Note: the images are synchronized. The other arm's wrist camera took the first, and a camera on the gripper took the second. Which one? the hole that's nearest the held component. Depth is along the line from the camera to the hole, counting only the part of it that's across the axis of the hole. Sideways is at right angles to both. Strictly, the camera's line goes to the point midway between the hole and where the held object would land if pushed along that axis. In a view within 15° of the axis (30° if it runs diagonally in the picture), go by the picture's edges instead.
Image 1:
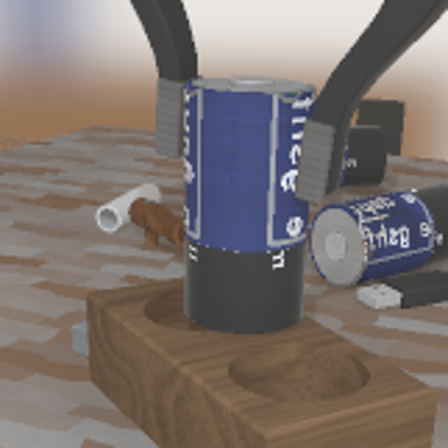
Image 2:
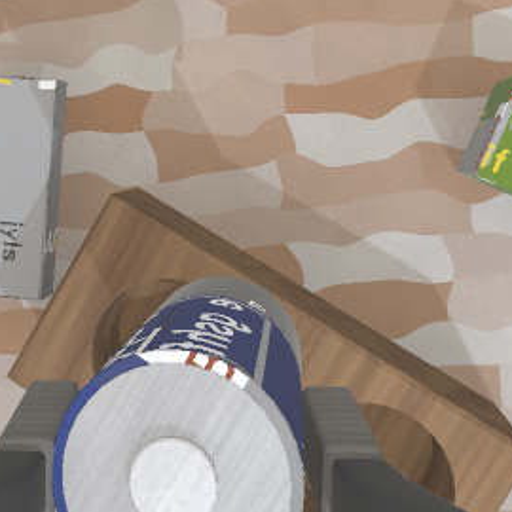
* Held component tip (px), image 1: (244, 313)
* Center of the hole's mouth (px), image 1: (204, 309)
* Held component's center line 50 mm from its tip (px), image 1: (249, 129)
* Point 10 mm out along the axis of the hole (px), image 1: (204, 275)
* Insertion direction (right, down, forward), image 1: [-0.02, 0.89, 0.46]
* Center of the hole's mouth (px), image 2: (168, 358)
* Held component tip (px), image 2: (223, 353)
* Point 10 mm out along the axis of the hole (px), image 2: (159, 372)
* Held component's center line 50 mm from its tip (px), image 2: (187, 446)
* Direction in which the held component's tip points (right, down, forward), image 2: [0.15, 0.04, 0.99]
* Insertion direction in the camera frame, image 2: [0.15, 0.02, 0.99]
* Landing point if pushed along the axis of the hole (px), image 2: (223, 352)
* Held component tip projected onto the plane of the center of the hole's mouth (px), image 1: (244, 315)

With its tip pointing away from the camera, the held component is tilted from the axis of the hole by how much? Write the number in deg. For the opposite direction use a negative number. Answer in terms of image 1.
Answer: -1.0

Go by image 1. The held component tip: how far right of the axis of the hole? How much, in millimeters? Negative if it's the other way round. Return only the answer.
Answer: +11.2

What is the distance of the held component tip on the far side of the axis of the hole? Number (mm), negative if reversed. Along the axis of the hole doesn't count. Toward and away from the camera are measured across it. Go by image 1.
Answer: -4.4

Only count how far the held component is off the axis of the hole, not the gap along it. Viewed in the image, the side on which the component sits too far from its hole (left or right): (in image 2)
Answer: Right

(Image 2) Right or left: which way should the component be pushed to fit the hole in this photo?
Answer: It should be pushed to the left.

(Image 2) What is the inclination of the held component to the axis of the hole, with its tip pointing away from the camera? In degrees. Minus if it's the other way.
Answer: +1.0
